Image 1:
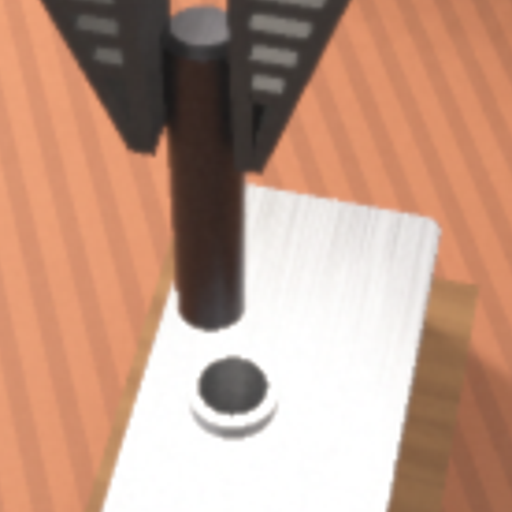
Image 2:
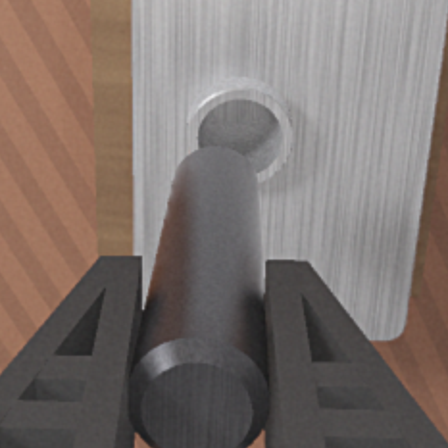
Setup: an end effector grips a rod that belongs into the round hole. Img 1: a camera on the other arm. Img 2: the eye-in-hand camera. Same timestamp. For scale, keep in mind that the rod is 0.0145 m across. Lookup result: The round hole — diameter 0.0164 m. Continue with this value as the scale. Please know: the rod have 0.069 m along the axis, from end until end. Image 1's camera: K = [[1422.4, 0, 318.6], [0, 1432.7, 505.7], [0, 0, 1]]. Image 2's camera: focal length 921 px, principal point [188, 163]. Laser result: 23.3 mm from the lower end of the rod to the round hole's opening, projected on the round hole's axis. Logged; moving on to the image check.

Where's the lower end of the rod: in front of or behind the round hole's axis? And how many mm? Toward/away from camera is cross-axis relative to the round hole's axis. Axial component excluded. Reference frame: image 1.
2.7 mm behind
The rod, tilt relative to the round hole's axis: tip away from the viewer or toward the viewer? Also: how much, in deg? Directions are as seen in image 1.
7° toward
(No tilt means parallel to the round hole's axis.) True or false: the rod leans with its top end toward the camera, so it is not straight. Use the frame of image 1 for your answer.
False
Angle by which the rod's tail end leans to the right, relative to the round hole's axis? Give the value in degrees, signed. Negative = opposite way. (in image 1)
0
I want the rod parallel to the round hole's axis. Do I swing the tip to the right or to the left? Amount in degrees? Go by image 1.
0°
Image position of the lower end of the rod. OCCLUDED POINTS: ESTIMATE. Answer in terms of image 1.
[211, 312]
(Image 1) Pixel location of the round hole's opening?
[233, 386]
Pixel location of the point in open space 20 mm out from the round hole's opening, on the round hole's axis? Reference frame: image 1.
[232, 332]
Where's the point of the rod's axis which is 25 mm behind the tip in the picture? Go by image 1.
[208, 221]
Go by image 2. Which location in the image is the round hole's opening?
[240, 138]
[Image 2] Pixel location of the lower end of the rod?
[215, 184]
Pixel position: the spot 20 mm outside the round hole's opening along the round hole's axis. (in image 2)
[242, 184]
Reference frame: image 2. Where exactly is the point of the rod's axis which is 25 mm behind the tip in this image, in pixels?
[210, 241]
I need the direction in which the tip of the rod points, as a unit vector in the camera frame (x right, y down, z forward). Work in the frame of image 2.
[0.06, -0.30, 0.95]
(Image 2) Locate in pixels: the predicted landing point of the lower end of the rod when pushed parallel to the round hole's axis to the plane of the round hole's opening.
[215, 130]
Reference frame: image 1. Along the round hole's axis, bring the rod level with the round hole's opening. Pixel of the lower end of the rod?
[213, 376]
